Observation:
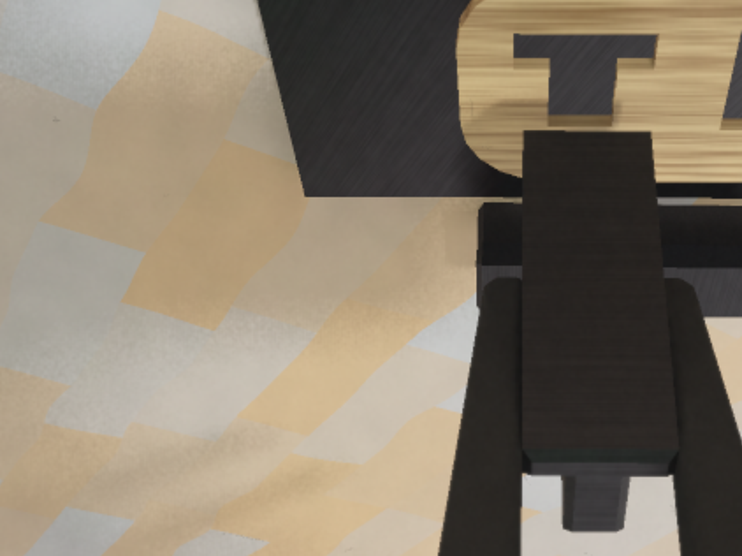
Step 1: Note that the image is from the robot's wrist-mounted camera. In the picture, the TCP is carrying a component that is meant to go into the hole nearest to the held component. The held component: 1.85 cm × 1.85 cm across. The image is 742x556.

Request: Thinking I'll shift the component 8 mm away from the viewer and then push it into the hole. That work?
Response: No. That move goes the wrong way. Swing the component's rear end 9 degrees away from the viewer, pivoting on its tip. Move the component 8 mm toward the viewer. Then push it straight in.
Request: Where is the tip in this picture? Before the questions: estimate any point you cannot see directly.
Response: (583, 171)
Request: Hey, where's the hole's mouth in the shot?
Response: (582, 82)
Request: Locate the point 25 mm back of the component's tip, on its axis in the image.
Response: (588, 297)
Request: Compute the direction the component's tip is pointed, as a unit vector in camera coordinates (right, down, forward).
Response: [0.01, -0.79, 0.62]
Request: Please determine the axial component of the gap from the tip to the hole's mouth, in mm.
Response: 10
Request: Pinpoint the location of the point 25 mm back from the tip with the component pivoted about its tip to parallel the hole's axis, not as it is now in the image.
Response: (587, 314)
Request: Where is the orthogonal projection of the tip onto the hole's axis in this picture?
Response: (583, 136)
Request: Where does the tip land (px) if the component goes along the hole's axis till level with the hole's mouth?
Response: (582, 119)
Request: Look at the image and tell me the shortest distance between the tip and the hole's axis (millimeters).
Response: 8
